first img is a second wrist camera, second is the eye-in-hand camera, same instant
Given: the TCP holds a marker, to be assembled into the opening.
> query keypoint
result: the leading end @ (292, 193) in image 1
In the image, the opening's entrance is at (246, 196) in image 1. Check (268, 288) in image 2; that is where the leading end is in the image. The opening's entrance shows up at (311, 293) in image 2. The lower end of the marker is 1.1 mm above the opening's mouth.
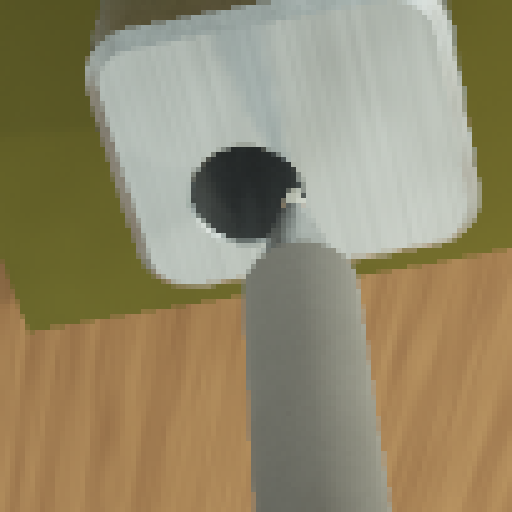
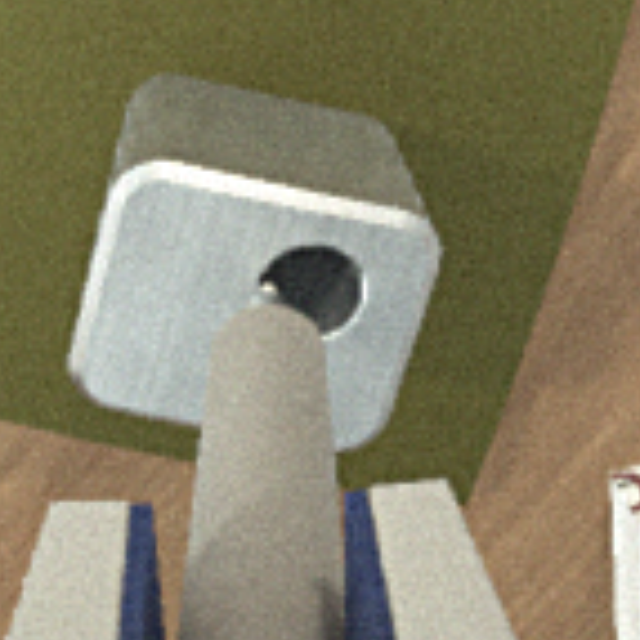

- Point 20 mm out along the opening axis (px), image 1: (241, 299)
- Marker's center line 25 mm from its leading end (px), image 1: (304, 326)
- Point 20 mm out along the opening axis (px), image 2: (325, 369)
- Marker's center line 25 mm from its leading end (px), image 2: (267, 381)
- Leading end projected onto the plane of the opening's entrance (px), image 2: (267, 285)
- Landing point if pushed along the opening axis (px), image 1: (292, 187)
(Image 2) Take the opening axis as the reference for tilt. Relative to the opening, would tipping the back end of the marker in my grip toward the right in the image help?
Yes
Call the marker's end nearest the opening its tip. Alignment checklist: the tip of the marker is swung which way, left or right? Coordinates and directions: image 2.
right
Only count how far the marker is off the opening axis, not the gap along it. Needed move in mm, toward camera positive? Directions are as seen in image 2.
-2.1 mm
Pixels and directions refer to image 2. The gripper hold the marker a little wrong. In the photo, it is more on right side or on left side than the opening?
Left side
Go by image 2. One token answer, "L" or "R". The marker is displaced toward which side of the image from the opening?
L
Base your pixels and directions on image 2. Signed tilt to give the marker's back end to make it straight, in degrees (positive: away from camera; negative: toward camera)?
+2°
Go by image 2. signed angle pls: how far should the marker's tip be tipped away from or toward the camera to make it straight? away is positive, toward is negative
-2°
